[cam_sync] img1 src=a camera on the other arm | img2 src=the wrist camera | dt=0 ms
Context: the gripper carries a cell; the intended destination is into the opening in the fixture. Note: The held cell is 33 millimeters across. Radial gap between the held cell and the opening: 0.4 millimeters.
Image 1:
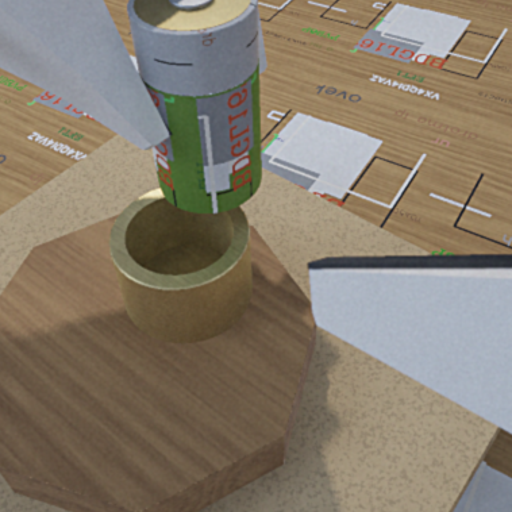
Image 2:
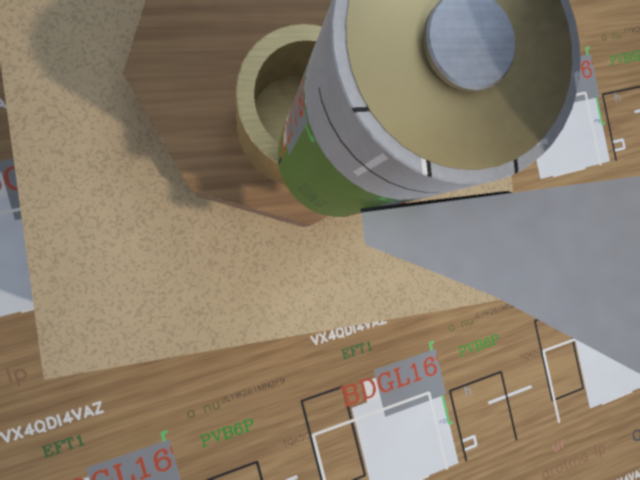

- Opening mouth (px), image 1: (179,232)
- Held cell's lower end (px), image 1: (210,177)
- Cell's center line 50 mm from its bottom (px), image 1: (196,38)
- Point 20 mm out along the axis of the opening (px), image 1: (171,185)
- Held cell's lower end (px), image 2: (337,157)
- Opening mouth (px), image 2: (312,98)
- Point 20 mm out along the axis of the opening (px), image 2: (328,68)
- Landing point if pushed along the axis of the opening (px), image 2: (331,162)
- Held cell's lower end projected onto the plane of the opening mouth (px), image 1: (212,193)
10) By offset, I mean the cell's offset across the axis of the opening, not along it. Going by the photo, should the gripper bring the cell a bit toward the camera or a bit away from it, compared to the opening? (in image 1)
A bit toward the camera, 15.3 mm.
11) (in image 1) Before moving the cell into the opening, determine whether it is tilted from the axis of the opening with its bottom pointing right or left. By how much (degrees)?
0°
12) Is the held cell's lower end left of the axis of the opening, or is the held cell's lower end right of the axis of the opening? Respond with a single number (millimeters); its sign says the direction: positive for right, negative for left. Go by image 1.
11.9
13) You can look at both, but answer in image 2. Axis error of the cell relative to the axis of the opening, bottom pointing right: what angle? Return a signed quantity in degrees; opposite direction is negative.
0
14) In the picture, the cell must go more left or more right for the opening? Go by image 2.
More left
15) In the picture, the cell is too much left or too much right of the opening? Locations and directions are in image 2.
Too much right
